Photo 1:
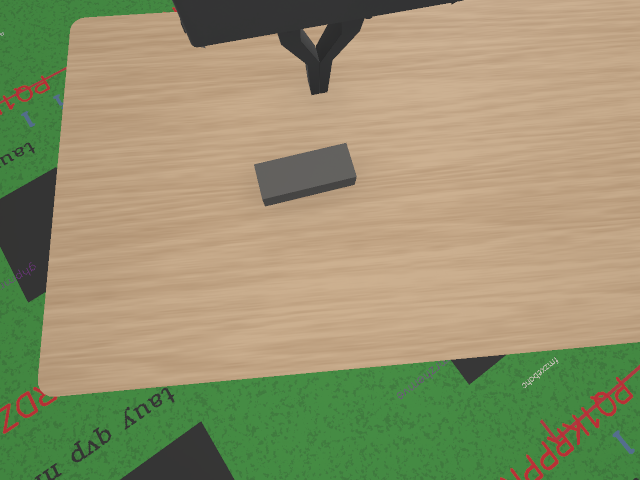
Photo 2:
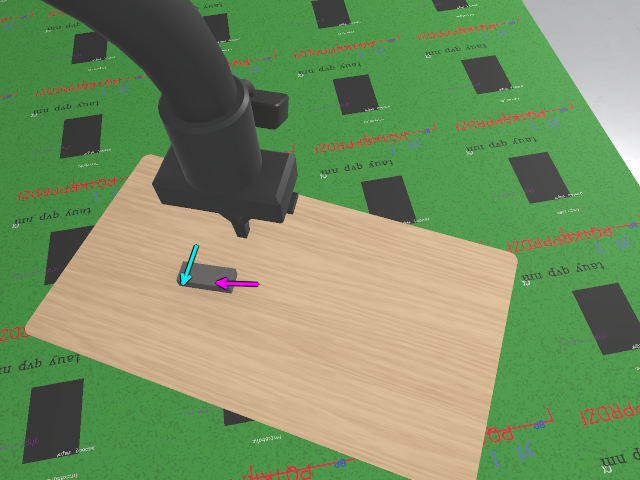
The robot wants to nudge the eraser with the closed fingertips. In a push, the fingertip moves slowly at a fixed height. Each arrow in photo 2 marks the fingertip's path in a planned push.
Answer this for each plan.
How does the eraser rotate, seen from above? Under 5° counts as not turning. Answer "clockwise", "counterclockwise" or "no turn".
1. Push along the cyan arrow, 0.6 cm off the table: counterclockwise
